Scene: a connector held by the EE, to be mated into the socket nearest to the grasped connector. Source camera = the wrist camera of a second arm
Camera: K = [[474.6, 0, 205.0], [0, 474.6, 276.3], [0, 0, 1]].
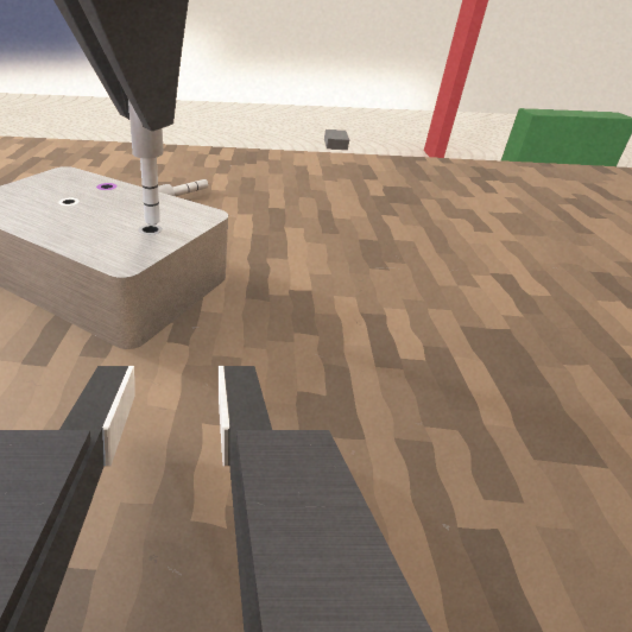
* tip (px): (152, 222)

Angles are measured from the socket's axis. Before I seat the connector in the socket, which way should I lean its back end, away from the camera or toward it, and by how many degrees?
Away from the camera, by 3 degrees.

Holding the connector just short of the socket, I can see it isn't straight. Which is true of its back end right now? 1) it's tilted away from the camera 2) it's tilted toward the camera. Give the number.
2
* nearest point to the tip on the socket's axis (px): (150, 223)
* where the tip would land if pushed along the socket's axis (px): (152, 228)
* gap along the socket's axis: 3 mm
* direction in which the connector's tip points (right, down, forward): [0.00, 0.83, 0.56]
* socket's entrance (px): (150, 229)
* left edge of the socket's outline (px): (142, 229)
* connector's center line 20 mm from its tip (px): (149, 177)
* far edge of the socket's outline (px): (150, 225)
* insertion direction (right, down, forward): [-0.02, 0.85, 0.52]
